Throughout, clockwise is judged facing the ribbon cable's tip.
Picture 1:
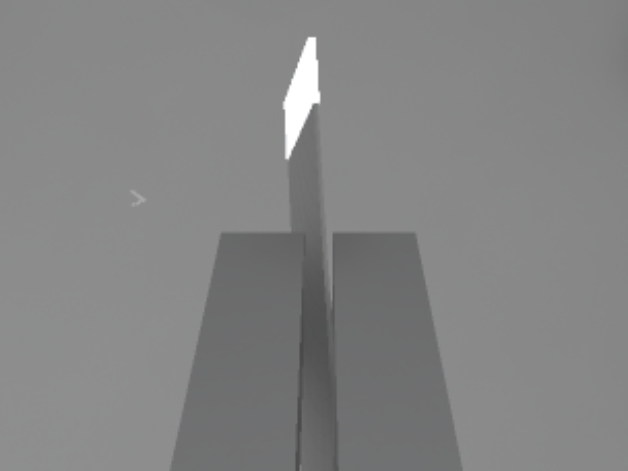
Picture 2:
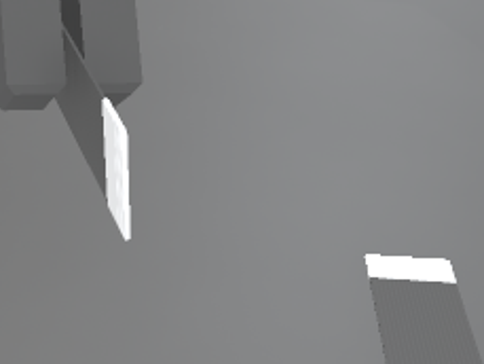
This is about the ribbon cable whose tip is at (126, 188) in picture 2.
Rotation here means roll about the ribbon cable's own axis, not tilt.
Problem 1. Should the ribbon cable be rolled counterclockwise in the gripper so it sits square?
No
